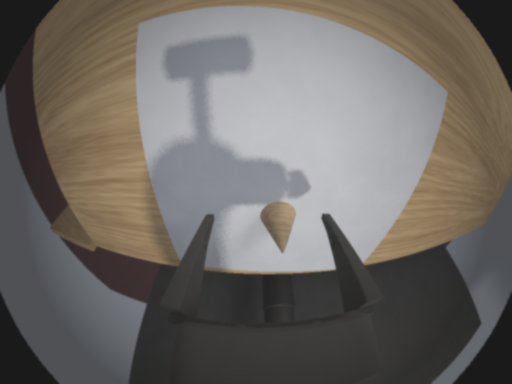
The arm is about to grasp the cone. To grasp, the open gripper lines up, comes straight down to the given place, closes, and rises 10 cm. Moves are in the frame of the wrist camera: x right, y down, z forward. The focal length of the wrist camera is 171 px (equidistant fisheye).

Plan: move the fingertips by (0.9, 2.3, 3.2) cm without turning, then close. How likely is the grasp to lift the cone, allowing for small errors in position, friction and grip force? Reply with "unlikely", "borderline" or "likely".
likely

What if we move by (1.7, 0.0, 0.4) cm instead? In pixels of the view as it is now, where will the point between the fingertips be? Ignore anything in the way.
(287, 215)

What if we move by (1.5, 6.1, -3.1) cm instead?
(288, 295)

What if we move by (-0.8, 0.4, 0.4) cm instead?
(259, 220)

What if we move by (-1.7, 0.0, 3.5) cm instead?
(250, 212)

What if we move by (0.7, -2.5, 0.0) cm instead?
(277, 188)

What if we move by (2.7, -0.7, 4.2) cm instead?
(289, 205)

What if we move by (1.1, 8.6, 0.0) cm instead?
(278, 299)
